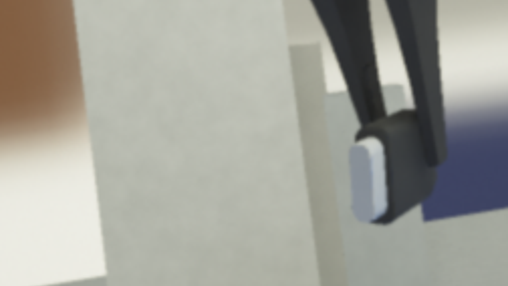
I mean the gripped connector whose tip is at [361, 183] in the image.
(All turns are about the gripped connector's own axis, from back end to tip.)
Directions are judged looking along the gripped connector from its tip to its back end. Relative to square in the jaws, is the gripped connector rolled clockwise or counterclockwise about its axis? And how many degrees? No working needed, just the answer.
7.5° clockwise

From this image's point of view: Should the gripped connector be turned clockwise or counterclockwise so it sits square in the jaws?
Counterclockwise

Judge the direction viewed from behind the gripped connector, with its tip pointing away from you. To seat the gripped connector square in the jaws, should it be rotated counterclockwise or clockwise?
Clockwise
